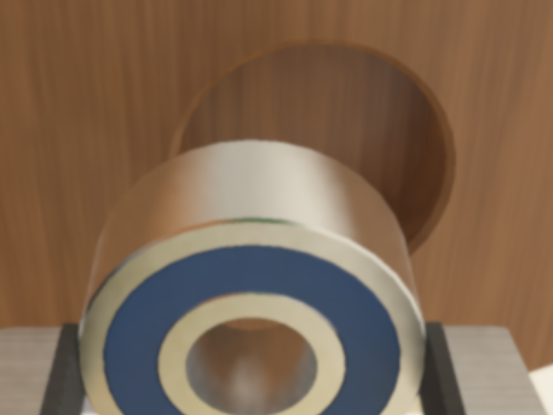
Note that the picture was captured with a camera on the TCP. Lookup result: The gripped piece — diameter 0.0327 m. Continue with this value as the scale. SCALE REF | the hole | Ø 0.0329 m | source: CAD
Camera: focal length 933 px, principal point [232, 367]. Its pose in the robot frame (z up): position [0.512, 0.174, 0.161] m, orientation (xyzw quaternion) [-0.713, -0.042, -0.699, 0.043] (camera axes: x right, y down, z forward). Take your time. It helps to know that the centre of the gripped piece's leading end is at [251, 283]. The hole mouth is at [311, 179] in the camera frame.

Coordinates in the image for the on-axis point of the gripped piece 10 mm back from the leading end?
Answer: [251, 344]

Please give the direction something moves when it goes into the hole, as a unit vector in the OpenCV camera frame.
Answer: [0.01, -0.65, 0.76]

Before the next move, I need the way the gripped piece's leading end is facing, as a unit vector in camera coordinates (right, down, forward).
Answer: [0.01, -0.65, 0.76]

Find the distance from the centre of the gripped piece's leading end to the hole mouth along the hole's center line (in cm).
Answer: 2.14 cm

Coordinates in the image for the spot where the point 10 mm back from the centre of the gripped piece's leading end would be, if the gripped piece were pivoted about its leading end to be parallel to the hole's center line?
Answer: [251, 344]

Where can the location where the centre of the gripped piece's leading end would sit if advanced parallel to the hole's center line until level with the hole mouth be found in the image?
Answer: [250, 180]

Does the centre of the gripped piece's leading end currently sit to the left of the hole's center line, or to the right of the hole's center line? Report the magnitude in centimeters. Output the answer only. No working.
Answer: left, 0.73 cm

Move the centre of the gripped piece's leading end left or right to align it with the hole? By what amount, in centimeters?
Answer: right, 0.73 cm

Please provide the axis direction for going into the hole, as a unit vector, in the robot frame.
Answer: [0.67, 0.74, 0.00]

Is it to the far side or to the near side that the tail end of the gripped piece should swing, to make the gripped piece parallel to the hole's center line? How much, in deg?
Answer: 0°

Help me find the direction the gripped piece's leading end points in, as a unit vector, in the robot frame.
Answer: [0.67, 0.74, 0.00]
